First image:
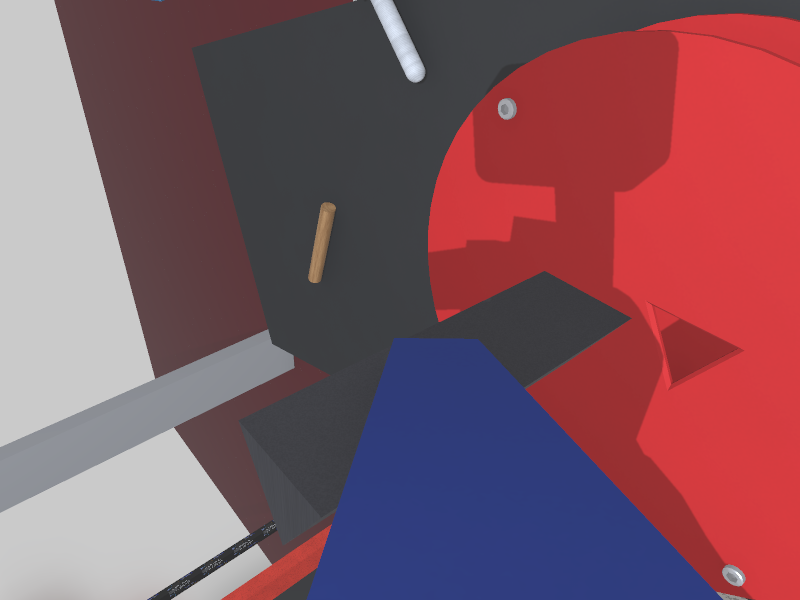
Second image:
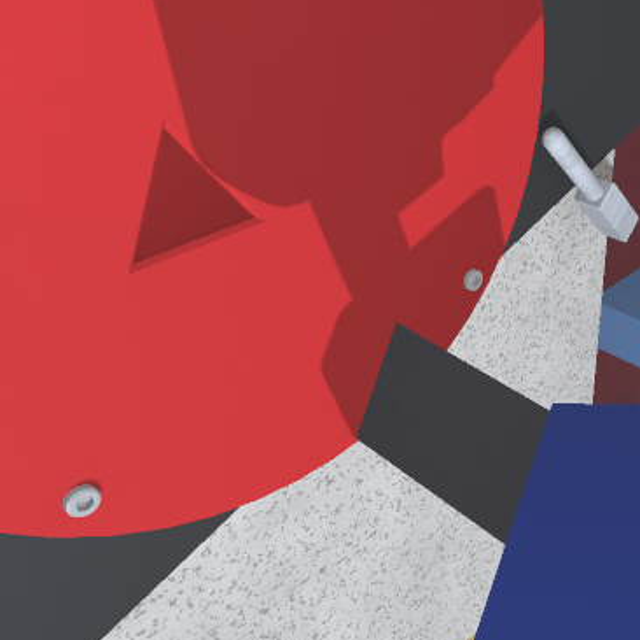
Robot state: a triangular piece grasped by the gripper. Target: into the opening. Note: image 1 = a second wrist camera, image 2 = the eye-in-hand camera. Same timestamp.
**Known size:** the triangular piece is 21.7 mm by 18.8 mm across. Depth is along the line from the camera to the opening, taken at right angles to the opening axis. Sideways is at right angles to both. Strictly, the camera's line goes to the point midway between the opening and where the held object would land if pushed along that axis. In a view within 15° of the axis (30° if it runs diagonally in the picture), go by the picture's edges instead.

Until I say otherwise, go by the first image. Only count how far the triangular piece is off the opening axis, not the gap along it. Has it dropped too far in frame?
No
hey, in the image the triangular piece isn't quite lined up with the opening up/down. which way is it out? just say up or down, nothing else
up
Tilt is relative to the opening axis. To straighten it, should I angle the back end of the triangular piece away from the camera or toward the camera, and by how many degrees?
Away from the camera, 2 degrees
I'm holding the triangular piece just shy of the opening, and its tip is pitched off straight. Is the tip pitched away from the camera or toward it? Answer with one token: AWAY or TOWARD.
AWAY
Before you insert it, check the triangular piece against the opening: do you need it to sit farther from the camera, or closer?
Farther
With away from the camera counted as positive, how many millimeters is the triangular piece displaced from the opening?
-17 mm
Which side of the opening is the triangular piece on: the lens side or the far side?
the lens side
